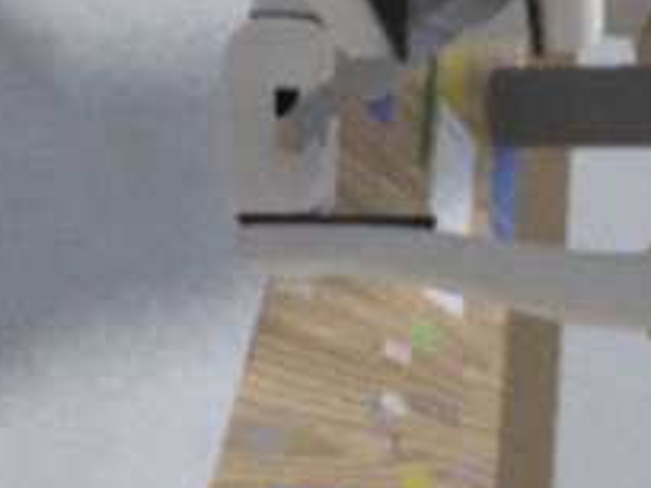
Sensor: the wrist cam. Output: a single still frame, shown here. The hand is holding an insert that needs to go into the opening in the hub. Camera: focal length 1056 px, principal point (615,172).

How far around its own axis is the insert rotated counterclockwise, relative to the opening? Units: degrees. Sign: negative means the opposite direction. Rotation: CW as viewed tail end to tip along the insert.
0
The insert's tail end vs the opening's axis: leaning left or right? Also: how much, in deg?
Right, 22°
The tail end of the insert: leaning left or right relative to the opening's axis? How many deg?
Right, 22°
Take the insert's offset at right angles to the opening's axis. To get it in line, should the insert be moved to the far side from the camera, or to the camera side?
To the far side from the camera, 6.4 mm.
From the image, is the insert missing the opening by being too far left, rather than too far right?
Yes
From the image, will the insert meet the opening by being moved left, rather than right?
No
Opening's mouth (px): (286,102)
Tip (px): (285,138)
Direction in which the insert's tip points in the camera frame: [-0.57, 0.26, 0.78]
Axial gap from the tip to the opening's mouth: 0.8 mm
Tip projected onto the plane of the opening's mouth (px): (285,140)
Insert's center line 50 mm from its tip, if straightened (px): (256,14)
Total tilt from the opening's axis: 22°
